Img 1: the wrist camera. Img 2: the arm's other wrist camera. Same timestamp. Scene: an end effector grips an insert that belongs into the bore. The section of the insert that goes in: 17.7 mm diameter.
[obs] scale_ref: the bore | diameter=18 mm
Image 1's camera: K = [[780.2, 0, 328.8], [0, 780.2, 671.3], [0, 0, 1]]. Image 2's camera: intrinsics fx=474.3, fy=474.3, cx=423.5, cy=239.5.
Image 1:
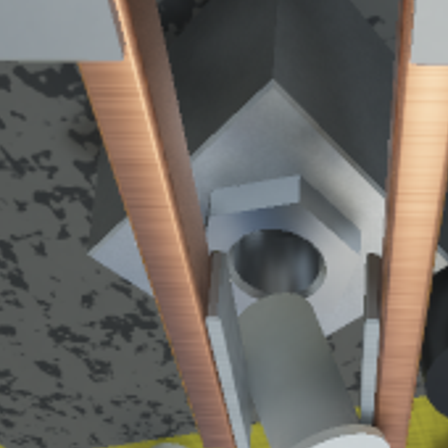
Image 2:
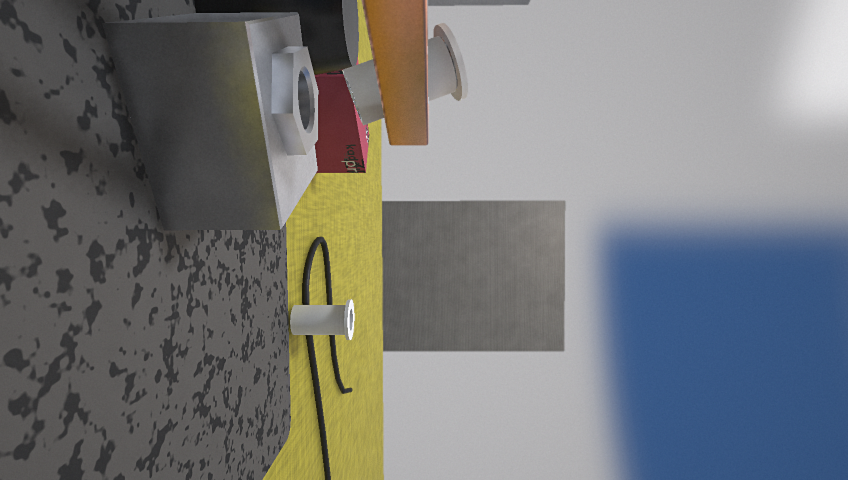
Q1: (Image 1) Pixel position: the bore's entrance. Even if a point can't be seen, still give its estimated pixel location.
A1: [276, 268]
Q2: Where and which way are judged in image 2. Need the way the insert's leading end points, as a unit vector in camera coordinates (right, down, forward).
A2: [-0.93, 0.36, -0.08]
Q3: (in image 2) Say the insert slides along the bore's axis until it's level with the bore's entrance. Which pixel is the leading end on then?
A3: [305, 98]
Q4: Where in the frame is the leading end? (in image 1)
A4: [272, 327]
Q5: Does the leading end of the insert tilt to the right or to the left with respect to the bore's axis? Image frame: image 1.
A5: left
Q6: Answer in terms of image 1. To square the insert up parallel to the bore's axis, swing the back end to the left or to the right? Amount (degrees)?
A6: left, 21.6°
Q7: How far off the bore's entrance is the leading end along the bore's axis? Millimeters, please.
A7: 15 mm
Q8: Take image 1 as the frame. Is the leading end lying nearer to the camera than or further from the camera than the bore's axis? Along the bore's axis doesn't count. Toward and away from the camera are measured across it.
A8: nearer
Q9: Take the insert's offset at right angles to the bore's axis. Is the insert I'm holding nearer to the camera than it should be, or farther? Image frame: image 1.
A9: It's nearer than it should be.
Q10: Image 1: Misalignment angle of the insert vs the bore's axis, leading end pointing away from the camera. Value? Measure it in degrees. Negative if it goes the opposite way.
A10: +2.9
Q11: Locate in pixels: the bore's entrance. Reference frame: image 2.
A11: [306, 100]
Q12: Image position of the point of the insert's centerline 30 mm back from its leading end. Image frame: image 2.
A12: [441, 66]
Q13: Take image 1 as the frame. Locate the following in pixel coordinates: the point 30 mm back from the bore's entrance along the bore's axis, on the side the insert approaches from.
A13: [268, 398]
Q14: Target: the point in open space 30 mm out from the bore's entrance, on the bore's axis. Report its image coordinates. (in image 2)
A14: [401, 99]
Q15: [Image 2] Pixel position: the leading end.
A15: [353, 98]
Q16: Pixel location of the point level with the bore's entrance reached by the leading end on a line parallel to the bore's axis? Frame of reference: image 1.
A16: [276, 264]
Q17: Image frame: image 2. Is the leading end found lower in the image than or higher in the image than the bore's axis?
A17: higher
